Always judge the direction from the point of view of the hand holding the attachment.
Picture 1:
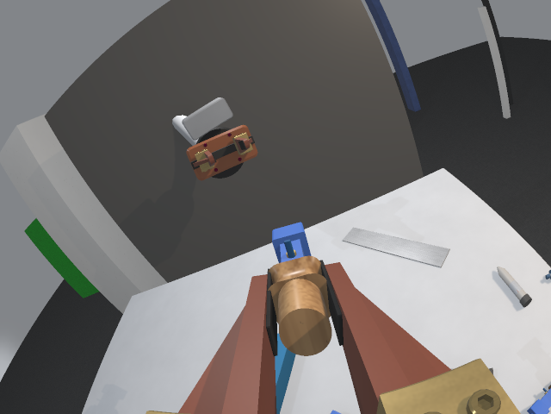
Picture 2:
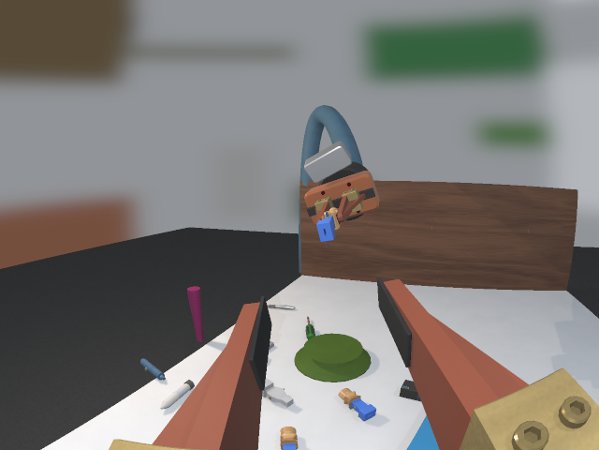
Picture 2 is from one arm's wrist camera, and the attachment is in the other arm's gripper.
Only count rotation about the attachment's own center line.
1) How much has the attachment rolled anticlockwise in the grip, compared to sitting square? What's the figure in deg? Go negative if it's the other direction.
7
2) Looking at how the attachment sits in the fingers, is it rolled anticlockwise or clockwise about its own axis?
anticlockwise
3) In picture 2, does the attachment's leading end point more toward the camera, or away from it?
toward
